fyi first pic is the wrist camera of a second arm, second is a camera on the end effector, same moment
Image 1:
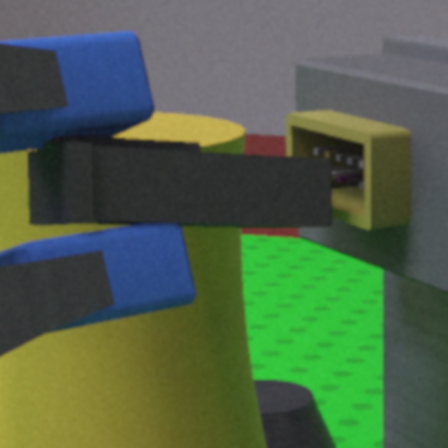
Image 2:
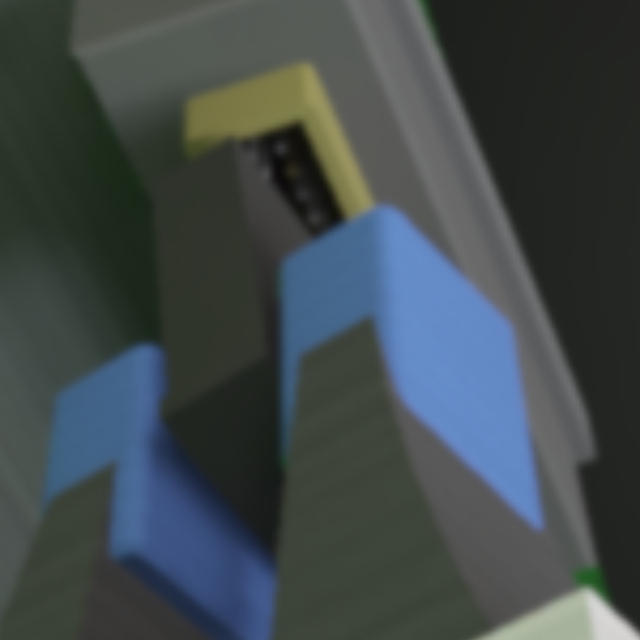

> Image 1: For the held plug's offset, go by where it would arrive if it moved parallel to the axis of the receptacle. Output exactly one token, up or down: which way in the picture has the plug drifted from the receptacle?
down

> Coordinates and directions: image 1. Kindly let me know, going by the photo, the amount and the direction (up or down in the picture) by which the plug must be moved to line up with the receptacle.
Up, 3 mm

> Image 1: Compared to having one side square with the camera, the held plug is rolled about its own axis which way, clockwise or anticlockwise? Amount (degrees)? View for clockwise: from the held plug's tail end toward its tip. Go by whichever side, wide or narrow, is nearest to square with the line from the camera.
3° anticlockwise

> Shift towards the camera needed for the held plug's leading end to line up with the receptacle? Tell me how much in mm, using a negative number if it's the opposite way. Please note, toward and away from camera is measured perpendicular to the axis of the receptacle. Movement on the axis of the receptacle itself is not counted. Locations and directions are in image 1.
2

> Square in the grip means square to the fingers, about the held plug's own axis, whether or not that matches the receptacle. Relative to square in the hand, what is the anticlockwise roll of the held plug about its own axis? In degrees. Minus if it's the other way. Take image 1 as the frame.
-6

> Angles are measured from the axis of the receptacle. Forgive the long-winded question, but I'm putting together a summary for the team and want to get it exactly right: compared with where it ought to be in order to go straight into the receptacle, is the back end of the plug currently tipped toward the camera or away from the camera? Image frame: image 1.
Away

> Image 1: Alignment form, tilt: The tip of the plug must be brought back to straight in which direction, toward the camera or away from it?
The tip must be brought back 4° away from the camera.

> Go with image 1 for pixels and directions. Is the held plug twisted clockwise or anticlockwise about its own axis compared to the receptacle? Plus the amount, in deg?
12° anticlockwise

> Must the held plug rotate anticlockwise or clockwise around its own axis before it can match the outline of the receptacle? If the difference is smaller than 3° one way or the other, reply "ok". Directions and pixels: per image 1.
Clockwise

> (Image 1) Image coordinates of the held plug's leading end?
(303,195)

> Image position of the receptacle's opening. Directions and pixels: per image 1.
(327,169)

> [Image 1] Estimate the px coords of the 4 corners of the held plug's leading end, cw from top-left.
(276,165), (332,158), (333,226), (276,228)

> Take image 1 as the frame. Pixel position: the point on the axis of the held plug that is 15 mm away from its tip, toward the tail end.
(179,190)

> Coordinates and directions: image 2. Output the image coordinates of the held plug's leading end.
(247,228)

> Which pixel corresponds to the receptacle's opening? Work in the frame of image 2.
(289,212)

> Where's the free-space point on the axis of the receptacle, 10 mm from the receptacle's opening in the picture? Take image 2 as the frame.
(293,299)

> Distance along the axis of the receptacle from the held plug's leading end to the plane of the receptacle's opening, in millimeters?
2 mm

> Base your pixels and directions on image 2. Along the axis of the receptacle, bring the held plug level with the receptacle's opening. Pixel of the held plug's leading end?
(246,209)

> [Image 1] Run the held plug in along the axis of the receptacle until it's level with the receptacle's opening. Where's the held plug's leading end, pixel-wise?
(320,193)

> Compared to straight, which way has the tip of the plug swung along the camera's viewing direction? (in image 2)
Away from the camera

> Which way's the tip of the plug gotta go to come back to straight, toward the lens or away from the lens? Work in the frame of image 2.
Toward

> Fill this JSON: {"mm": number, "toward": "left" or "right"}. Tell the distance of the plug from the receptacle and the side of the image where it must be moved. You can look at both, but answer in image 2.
{"mm": 3, "toward": "right"}

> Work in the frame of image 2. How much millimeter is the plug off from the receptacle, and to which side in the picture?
3 mm to the left
